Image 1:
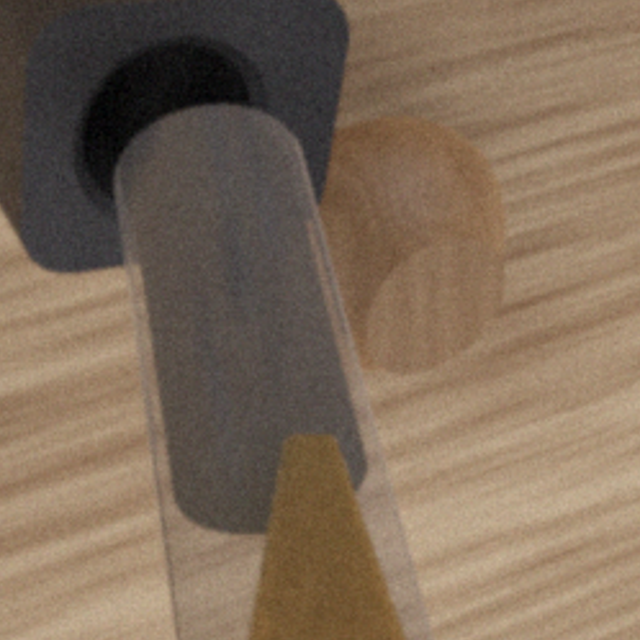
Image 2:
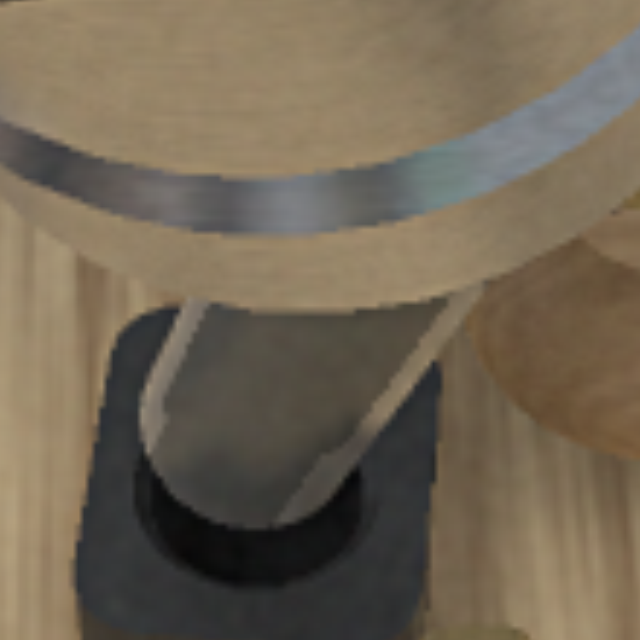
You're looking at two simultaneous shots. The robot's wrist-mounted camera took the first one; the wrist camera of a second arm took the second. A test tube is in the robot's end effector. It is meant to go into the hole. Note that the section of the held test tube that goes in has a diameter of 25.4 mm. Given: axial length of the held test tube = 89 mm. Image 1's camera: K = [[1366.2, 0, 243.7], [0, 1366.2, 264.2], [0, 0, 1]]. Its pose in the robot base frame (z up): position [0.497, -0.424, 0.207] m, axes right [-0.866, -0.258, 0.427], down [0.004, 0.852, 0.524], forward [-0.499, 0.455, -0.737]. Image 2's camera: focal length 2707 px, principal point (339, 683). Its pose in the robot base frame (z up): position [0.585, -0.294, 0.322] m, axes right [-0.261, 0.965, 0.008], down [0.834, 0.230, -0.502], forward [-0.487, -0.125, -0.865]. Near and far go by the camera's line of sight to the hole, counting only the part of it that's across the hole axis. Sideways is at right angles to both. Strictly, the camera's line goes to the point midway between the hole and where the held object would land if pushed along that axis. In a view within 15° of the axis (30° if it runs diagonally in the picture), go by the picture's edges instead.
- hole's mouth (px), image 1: (174, 135)
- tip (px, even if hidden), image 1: (208, 172)
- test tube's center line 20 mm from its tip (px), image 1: (231, 283)
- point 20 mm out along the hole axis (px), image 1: (234, 205)
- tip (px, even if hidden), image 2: (246, 427)
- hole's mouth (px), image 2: (257, 485)
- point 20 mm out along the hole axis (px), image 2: (254, 386)
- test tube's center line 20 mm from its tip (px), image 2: (283, 366)
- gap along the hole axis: 12.5 mm
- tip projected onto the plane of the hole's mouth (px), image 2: (249, 487)
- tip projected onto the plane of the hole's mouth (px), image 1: (172, 129)
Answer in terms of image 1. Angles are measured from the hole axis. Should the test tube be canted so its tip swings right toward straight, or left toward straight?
Left
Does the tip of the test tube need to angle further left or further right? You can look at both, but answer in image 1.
Further left
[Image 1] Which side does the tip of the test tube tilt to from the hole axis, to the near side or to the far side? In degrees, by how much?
2° to the near side
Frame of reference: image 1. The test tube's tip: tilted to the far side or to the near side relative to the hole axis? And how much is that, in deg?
2° to the near side
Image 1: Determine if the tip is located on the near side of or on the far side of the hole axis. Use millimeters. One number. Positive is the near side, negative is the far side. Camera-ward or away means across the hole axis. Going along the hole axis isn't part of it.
1.0
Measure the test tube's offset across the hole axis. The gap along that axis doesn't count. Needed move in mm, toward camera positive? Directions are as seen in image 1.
-1.0 mm
